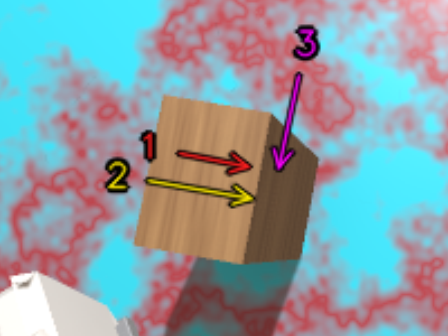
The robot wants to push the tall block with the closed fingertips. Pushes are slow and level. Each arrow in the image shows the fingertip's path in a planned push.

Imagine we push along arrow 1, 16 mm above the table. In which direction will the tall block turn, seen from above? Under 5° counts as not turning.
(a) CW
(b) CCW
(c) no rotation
a
